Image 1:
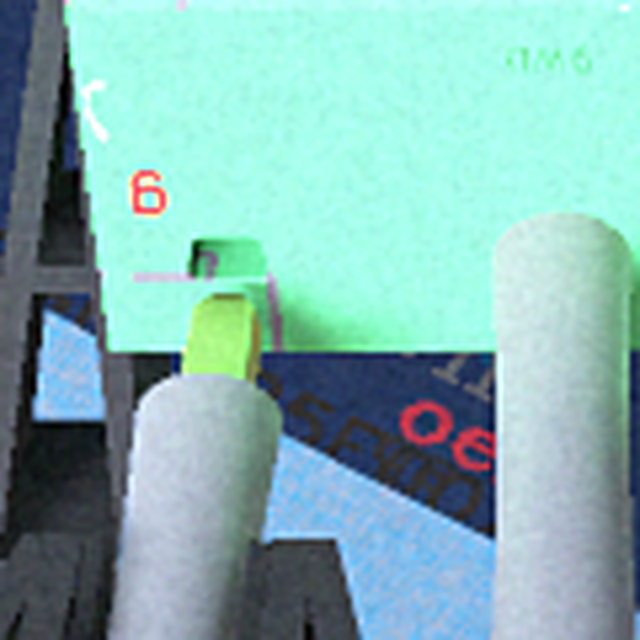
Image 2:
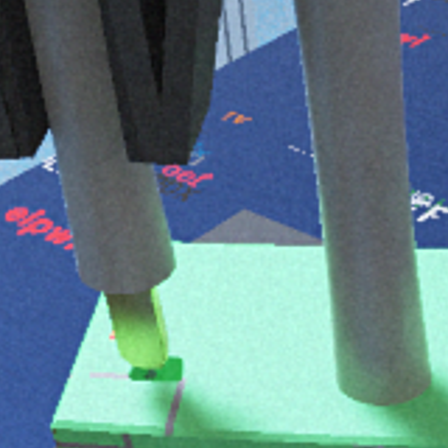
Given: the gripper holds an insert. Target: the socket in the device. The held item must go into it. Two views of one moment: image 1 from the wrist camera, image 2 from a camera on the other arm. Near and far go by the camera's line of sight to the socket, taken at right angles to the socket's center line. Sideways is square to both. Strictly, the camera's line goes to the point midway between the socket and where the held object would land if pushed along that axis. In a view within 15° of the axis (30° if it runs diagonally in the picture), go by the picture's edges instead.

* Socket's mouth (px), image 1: (227, 260)
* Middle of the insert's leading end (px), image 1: (227, 305)
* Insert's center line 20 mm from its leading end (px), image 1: (186, 572)
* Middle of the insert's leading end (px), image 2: (149, 361)
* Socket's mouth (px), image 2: (157, 368)
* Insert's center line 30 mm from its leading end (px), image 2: (73, 6)
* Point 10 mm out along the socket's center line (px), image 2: (134, 266)
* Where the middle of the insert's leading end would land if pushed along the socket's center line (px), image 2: (154, 380)
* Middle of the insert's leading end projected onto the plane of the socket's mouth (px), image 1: (230, 281)

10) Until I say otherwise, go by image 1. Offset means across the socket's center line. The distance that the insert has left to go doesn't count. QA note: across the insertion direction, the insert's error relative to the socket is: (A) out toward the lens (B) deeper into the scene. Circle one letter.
B

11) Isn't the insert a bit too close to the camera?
No

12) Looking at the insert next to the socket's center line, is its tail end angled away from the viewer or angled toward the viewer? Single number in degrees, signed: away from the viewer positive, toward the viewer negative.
0
